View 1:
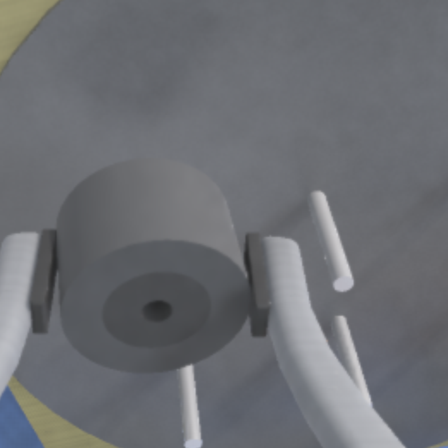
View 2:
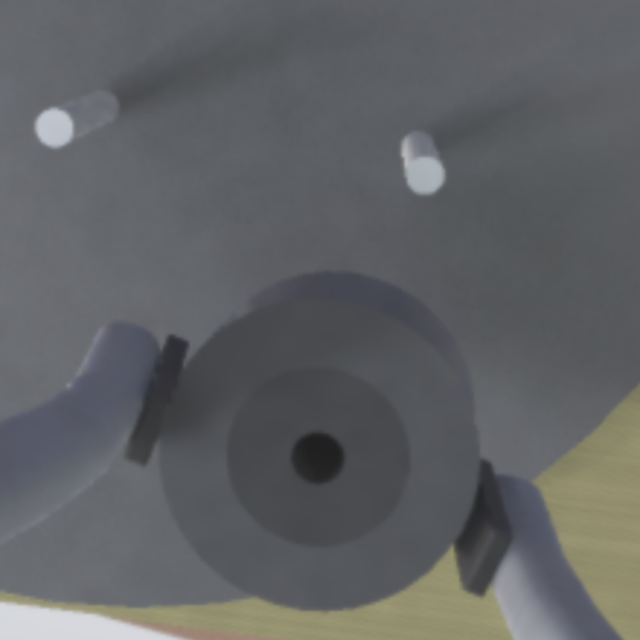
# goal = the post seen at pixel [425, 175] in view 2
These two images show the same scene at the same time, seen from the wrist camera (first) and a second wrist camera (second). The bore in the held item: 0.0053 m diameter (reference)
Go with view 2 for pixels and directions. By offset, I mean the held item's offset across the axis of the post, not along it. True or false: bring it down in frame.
False
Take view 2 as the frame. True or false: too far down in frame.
True
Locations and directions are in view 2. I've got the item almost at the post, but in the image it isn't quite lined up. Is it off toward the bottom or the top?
bottom
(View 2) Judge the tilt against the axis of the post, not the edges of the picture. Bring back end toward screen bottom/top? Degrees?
Toward screen bottom, 4°
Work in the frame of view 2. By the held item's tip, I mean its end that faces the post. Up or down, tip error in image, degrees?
Down 4°
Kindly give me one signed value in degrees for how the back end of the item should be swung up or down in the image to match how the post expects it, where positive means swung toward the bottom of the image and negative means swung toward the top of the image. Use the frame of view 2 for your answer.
+4°
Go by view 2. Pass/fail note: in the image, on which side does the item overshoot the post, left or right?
Left
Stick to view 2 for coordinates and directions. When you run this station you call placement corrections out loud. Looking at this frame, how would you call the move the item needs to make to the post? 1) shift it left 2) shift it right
2
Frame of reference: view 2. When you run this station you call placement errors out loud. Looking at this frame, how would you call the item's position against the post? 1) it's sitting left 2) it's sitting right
1
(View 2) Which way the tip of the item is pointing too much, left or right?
It points too much to the right.
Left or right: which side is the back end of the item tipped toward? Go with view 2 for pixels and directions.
Left
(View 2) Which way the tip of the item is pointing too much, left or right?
It points too much to the right.
